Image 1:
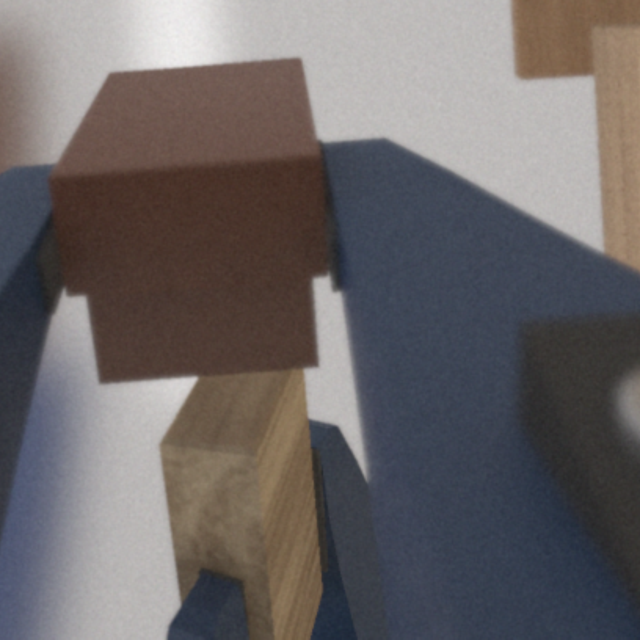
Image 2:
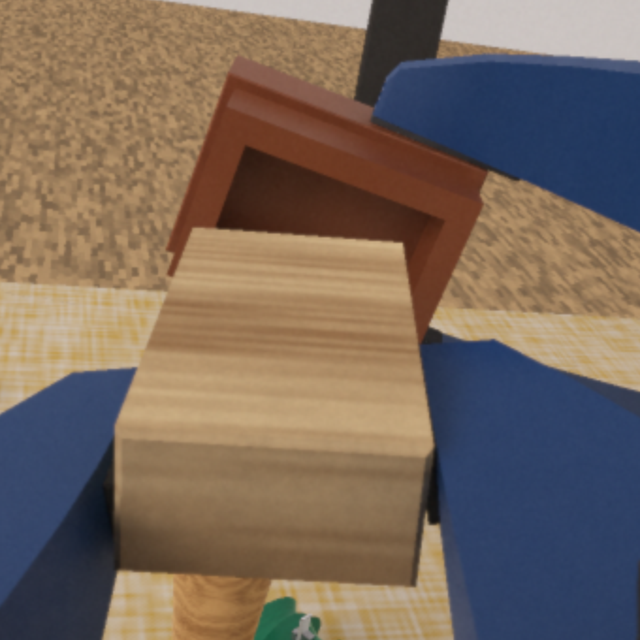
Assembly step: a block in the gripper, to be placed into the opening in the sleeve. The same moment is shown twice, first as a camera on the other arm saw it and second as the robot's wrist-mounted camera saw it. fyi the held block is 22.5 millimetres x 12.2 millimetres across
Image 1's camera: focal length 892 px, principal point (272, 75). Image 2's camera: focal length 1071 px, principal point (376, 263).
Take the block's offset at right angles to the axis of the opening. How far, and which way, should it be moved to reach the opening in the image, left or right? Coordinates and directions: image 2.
2.9 mm right

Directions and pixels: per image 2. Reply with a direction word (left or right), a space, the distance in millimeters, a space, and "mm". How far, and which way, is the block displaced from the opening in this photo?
left 2.9 mm

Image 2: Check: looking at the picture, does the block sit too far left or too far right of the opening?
Too far left

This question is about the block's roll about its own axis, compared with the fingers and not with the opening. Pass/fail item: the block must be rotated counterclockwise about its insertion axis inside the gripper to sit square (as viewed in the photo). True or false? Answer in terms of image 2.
True

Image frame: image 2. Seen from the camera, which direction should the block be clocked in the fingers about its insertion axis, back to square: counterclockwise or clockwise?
counterclockwise

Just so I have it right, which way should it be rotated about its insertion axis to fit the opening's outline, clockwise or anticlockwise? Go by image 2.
Clockwise

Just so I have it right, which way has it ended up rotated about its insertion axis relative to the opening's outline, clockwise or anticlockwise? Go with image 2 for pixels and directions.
Anticlockwise
